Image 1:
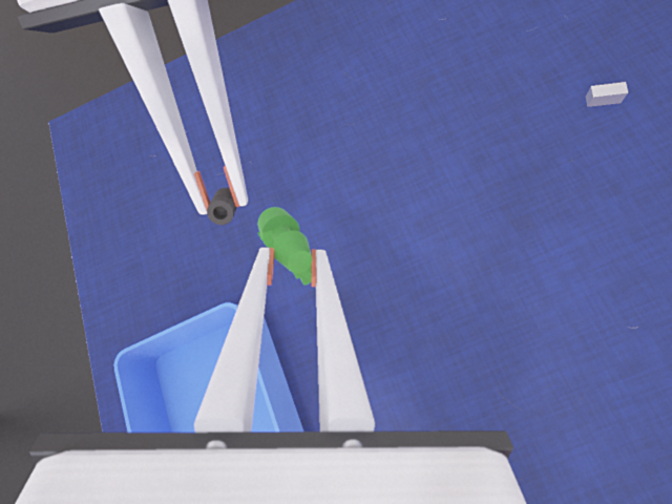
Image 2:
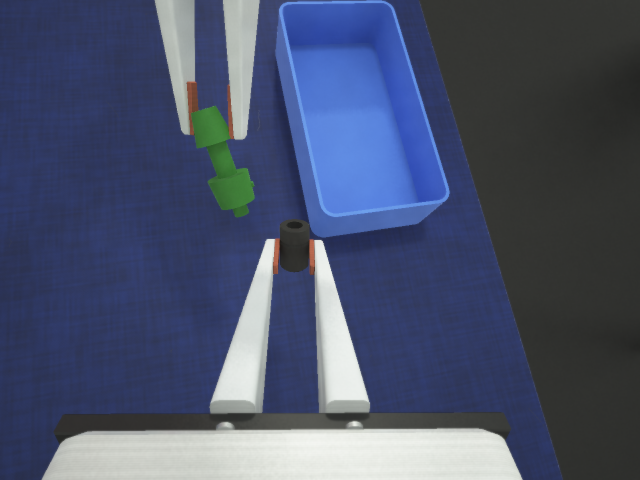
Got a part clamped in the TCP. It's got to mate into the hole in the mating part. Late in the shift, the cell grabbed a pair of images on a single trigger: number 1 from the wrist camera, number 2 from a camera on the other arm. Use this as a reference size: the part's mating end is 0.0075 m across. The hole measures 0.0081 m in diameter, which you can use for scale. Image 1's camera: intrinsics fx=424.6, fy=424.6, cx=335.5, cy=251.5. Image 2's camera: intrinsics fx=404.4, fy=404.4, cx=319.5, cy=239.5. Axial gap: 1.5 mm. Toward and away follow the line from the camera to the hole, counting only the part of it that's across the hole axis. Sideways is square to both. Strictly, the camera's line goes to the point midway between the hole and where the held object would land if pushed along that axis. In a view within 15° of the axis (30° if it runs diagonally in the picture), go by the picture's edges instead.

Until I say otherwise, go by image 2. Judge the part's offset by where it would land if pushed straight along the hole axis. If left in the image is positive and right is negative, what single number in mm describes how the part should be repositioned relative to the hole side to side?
-26 mm
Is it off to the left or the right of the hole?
left
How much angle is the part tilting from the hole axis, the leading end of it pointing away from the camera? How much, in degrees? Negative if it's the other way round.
-7
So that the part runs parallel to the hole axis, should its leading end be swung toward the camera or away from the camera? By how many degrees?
7° away
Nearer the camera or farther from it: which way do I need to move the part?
Nearer the camera.
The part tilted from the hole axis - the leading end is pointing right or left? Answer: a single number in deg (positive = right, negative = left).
17
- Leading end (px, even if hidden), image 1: [270, 217]
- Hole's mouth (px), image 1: [220, 213]
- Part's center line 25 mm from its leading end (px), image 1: [283, 236]
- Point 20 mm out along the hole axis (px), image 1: [213, 227]
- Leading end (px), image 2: [242, 214]
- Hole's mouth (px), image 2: [294, 225]
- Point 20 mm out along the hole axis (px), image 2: [295, 187]
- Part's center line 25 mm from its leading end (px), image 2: [224, 167]
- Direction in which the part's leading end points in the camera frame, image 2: [0.27, 0.89, 0.37]
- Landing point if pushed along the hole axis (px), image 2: [242, 217]
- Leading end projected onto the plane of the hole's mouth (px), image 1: [271, 216]
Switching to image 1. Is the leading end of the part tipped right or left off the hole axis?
Left
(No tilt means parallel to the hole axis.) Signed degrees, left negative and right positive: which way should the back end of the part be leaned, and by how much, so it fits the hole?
-18°
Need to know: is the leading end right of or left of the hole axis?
Right
